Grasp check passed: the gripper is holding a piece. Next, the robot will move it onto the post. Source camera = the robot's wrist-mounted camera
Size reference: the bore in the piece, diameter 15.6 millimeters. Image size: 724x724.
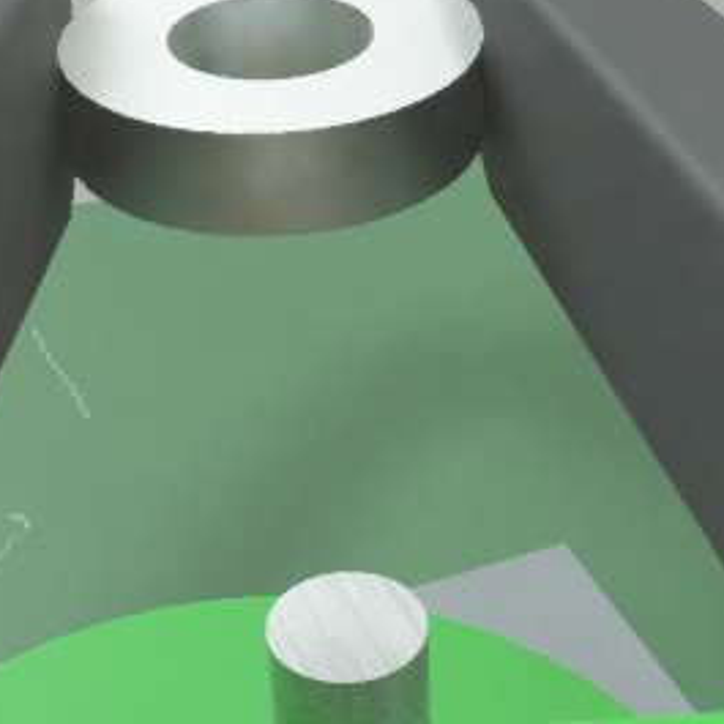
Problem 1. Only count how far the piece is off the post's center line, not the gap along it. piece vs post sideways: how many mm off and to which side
3.4 mm, left
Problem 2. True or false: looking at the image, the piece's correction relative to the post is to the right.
True
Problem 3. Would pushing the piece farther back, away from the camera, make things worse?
Yes
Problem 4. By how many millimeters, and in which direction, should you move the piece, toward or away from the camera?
11.0 mm toward the camera
